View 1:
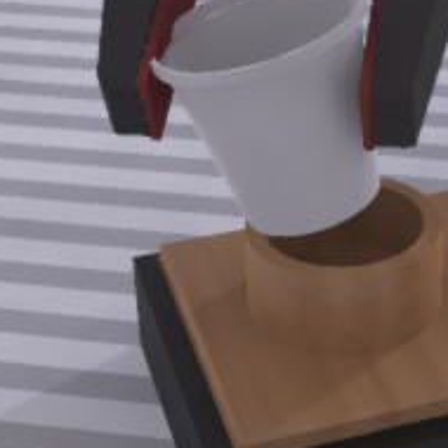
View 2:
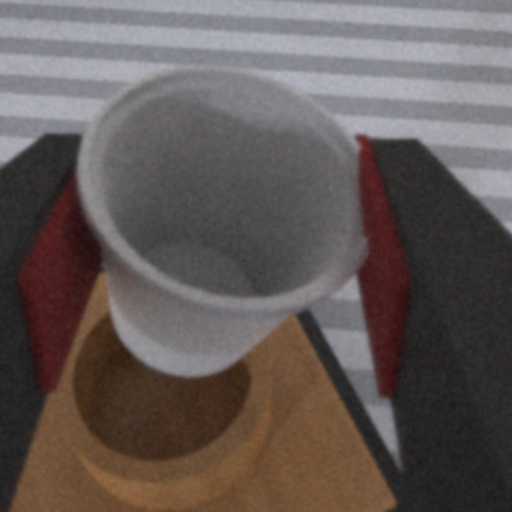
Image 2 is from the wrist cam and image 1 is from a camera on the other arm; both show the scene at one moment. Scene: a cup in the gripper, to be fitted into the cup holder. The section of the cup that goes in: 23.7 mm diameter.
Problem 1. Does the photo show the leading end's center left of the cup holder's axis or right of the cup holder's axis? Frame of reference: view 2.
Right
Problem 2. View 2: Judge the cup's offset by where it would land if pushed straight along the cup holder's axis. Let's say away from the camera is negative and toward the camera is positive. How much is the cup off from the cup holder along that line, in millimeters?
-5.5 mm
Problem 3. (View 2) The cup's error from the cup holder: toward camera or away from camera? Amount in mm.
Away from camera, 5.5 mm.
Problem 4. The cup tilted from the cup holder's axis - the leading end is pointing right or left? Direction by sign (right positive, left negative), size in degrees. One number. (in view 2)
-14
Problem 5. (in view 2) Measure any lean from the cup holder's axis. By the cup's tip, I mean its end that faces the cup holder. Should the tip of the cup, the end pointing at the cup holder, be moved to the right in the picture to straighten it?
Yes
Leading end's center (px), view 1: (313, 197)
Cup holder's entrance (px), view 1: (343, 222)
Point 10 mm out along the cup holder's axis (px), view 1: (342, 173)
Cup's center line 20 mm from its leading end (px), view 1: (280, 96)
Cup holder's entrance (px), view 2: (163, 368)
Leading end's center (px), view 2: (187, 304)
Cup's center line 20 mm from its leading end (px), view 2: (213, 235)
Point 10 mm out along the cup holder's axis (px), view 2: (156, 341)
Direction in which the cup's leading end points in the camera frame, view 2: [-0.25, 0.60, 0.76]
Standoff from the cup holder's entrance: 9.0 mm
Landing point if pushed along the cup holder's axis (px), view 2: (191, 329)
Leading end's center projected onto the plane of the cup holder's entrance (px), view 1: (314, 242)
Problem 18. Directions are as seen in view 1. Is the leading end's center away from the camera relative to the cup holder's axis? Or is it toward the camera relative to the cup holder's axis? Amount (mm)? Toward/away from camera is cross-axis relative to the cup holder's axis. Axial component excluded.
6.2 mm toward
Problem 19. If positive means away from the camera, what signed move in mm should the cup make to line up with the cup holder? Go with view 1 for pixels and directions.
+6.2 mm
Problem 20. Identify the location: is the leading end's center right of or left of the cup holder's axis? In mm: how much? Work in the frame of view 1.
5.1 mm left
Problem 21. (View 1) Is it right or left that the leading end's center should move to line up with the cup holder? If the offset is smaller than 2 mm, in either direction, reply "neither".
Right
